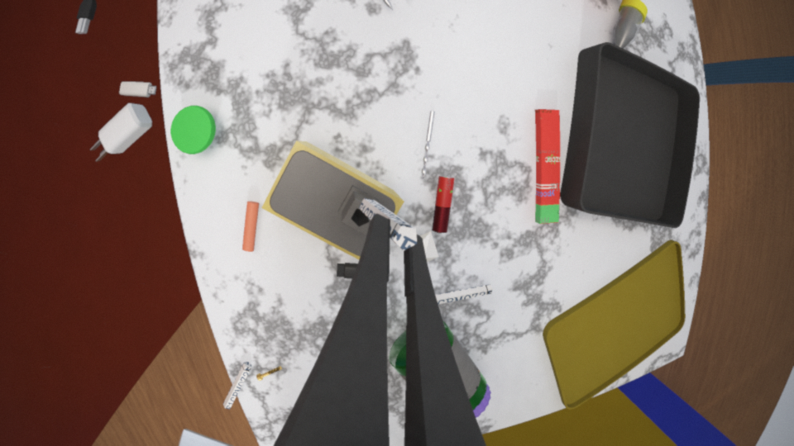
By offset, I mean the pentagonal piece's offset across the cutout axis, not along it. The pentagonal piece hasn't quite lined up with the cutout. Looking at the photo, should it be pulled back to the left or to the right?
It should be pulled back to the left.
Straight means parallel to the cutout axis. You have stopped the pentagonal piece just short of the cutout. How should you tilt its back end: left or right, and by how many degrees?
Left, 8.7°
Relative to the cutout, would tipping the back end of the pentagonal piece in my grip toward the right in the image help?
No
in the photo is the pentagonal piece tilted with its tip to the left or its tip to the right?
left
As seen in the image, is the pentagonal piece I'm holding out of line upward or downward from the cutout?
upward
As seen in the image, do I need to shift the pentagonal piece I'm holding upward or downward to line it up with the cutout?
downward
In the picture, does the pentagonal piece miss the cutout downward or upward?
It misses upward in the picture.
